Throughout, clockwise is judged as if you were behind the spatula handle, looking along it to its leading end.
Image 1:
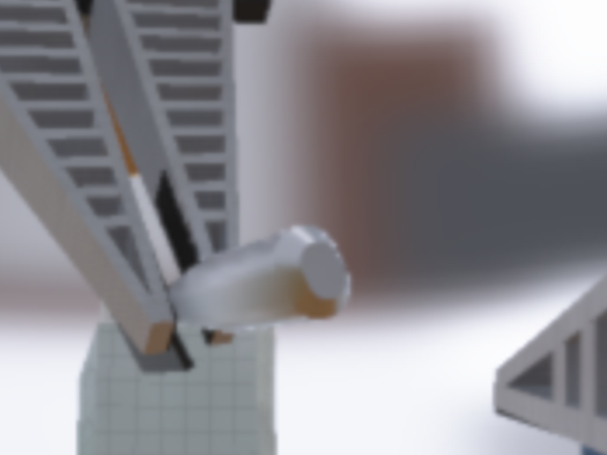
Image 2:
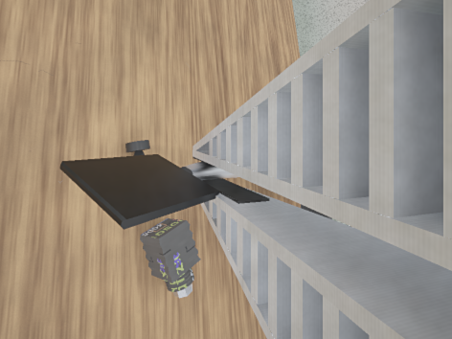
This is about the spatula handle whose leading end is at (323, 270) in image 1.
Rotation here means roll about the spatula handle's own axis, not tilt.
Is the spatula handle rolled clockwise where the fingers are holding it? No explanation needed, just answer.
Yes
